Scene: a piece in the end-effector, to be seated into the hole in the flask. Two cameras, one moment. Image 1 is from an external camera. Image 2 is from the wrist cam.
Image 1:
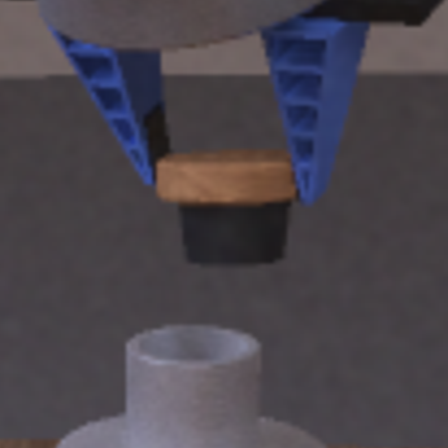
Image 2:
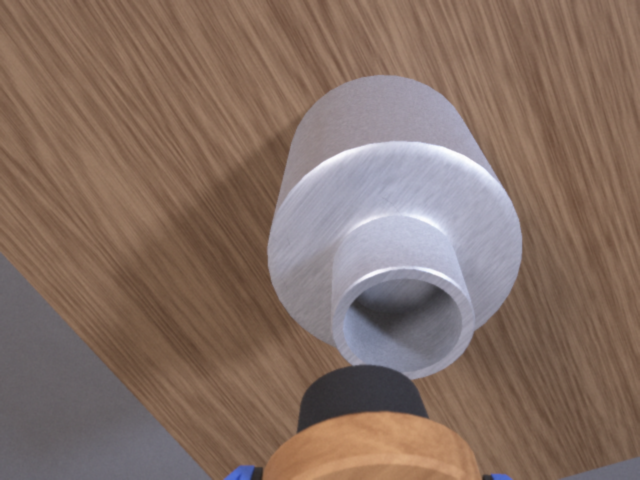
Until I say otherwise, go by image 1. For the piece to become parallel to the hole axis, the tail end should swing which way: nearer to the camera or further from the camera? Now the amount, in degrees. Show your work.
If it were straight, the piece would be seen about 76° from end-on
It's seen about 82° from end-on
Its tail end leans 82 - 76 = 6° further from the camera, so its leading end points nearer to the camera
Answer: nearer, 6°

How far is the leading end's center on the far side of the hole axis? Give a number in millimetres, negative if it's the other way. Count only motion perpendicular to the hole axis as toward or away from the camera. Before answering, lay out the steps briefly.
Image 1: leading end at [234, 258], hole at [193, 344]
Image 2: leading end at [360, 406], hole at [402, 327]
Let g be the gap along the axis, d the offset away from image 1's camera, and s the offset to the right in image 1
s ≈ 9.9 mm
In image 1 it looks 21.4 mm out along the axis: 0.96 g + 0.29 d = 21.4
In image 2 it looks 14.6 mm out along the axis: 0.63 g + 0.74 d + 0.25 s = 14.6
Solving: g = 23.3 mm, d = -3.5 mm
Answer: -3.5

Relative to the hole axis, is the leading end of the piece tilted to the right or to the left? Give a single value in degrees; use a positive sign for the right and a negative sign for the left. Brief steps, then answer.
Leading end at [234, 258]
20 mm back along its center line: [234, 177]
If it were straight, that would be at [236, 178]
The difference has a component of 2.4 px to the left
At about 4.12 px/mm, that's 2.4 / 4.12 = 0.6 mm
Its tail end leans asin(0.6 / 20) = 2° that way, so its leading end points to the right
Answer: 2
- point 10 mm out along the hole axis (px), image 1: [193, 306]
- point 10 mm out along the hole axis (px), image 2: [406, 356]
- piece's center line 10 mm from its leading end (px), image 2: [365, 450]
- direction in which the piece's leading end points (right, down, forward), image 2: [-0.04, -0.56, 0.83]
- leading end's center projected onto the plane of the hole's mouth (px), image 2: [358, 332]
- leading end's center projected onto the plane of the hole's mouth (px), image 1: [232, 349]

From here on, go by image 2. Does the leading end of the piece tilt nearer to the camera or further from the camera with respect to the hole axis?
nearer

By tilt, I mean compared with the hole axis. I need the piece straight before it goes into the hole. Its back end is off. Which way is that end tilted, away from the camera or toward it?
Away from the camera.
